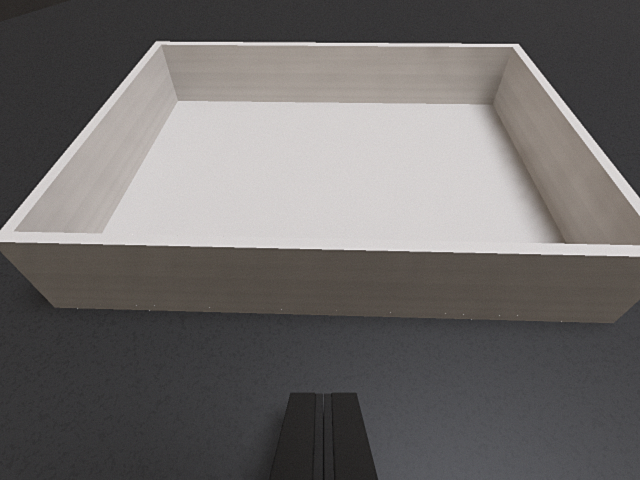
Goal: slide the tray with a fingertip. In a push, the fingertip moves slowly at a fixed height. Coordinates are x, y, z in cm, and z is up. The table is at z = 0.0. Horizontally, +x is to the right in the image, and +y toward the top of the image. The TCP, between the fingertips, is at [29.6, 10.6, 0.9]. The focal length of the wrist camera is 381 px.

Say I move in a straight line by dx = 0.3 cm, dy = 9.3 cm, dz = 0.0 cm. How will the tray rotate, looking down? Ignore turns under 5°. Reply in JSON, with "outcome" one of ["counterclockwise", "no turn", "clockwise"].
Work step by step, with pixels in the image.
The push goes from [323, 417] to [329, 185].
In the image, it goes mostly up.
The center of mass is at [331, 163].
The push's line passes through the center of mass.
Pushing up, through the center of mass, slides it with almost no turn.
Answer: {"outcome": "no turn"}
